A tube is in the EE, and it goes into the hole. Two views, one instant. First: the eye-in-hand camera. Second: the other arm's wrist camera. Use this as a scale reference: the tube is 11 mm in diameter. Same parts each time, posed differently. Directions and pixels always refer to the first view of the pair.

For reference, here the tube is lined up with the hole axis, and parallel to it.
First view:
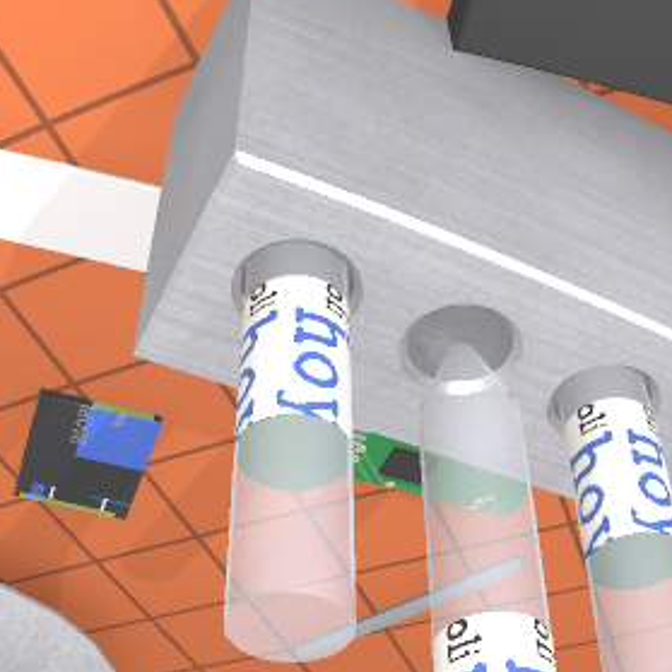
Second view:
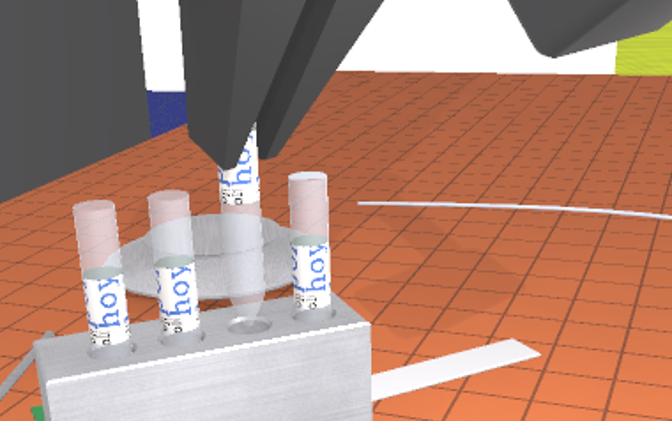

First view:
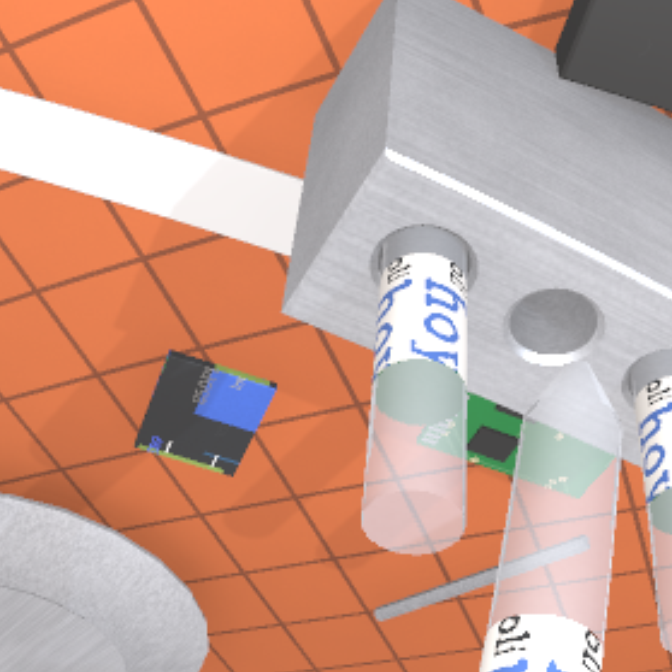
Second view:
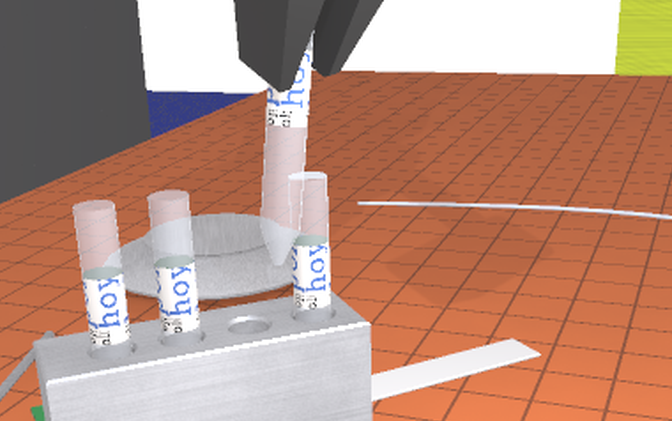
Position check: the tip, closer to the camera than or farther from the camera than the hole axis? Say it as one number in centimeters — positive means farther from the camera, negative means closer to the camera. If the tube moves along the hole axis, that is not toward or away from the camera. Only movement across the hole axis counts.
-1.33
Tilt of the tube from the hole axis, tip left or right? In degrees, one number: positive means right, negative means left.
+8
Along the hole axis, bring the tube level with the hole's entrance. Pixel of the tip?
x=566, y=250
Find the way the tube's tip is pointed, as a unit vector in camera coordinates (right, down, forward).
[0.24, -0.77, 0.59]

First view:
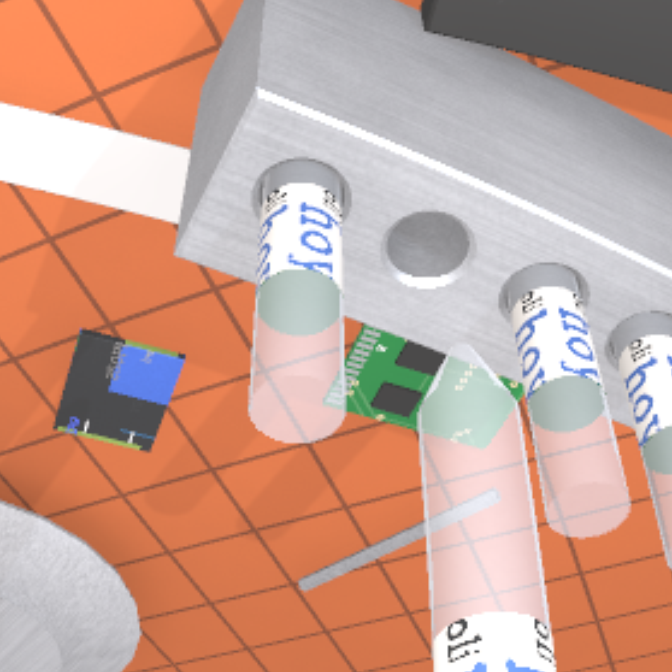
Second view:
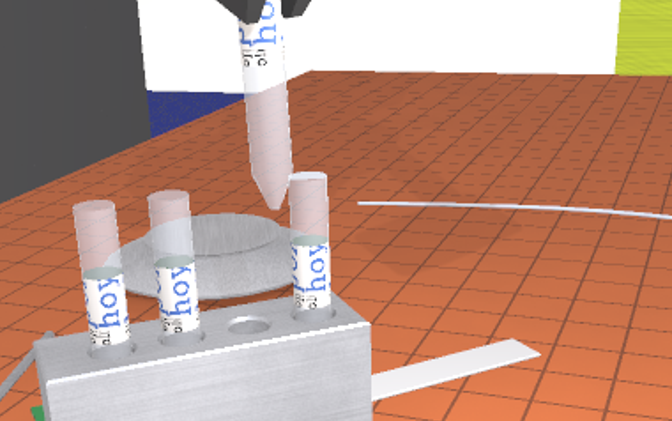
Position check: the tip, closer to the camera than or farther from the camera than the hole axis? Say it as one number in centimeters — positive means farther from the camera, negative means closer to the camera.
-1.39
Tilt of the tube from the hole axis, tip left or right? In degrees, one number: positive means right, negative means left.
0
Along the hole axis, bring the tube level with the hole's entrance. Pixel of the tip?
x=435, y=169
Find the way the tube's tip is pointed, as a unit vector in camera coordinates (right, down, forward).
[0.01, -0.80, 0.60]
